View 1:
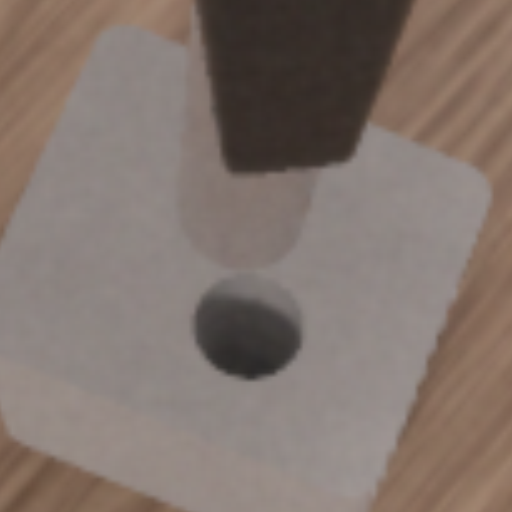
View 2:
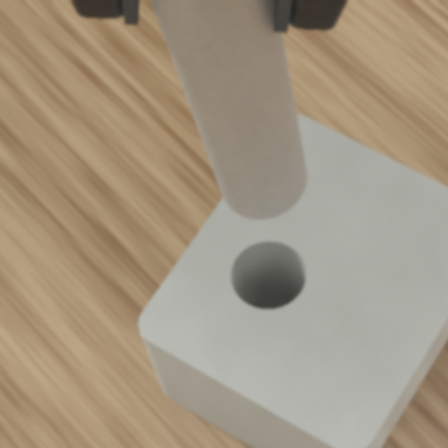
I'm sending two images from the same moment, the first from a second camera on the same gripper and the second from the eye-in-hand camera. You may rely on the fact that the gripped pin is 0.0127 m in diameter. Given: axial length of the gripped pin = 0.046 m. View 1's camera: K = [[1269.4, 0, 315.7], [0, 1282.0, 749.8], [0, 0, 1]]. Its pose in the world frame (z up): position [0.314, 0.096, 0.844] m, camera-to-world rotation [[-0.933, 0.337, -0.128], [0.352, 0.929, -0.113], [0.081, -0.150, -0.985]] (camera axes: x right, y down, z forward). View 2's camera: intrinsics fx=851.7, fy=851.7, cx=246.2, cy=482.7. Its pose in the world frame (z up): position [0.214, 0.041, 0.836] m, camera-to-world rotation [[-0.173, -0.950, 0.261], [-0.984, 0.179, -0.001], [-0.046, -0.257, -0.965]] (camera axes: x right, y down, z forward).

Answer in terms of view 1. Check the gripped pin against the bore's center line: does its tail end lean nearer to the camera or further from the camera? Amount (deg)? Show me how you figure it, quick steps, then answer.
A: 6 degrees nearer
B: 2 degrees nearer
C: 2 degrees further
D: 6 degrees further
If it were straight, the gripped pin would be seen about 31° from end-on
It's seen about 25° from end-on
Its tail end leans 31 - 25 = 6° nearer to the camera, so its bottom points further from the camera
Answer: A
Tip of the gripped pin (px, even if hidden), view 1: (240, 211)
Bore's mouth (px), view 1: (248, 326)
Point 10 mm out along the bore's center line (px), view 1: (251, 282)
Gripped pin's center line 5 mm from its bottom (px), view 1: (245, 187)
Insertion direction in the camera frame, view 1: [-0.08, 0.15, 0.99]
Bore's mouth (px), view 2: (268, 275)
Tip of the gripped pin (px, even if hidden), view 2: (264, 183)
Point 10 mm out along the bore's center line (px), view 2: (267, 244)
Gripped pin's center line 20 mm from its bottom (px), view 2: (240, 93)
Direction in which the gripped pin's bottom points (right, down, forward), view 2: [0.17, 0.21, 0.96]
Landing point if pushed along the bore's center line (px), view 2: (268, 267)
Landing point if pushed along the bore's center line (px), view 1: (236, 328)
